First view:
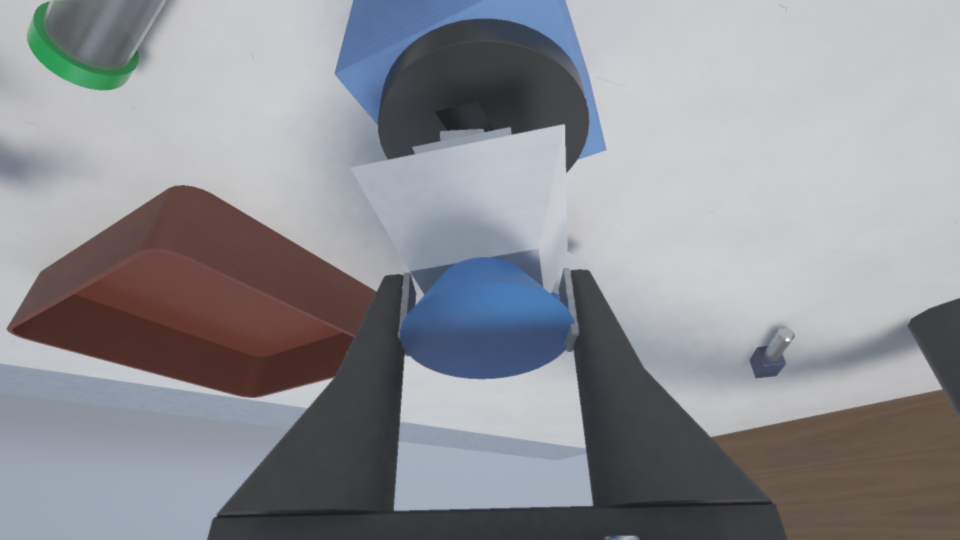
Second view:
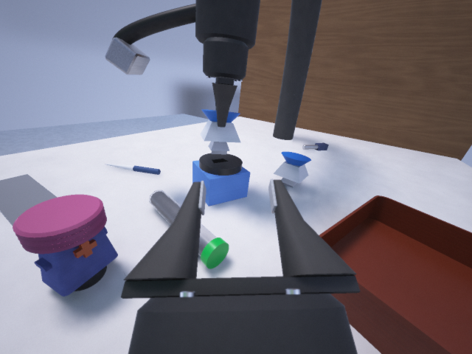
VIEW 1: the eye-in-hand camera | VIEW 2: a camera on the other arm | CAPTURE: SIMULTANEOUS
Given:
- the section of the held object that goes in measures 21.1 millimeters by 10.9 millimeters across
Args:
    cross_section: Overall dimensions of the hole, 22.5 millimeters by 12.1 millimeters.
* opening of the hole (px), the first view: (472, 132)
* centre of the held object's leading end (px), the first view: (468, 155)
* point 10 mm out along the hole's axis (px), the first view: (472, 157)
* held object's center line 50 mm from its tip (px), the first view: (488, 323)
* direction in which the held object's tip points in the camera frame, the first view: [-0.10, -0.84, 0.53]
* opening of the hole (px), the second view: (219, 160)
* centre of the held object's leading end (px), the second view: (218, 153)
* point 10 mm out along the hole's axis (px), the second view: (219, 153)
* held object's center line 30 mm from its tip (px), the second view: (219, 130)
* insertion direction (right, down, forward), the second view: [-0.10, 0.89, 0.44]
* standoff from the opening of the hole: 11 mm
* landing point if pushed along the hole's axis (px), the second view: (217, 160)
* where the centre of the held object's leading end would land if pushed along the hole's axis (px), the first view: (468, 127)
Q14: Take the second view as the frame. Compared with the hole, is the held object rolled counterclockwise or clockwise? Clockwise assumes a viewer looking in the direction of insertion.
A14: clockwise
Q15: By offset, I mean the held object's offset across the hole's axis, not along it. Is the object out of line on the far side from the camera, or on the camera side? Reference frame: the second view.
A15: On the camera side, 1 mm.
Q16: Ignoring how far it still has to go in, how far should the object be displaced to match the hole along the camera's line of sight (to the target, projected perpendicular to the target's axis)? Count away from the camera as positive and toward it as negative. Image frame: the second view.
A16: +1 mm
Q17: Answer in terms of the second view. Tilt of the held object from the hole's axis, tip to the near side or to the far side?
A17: near side
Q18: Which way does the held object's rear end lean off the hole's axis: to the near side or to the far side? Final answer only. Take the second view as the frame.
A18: far side
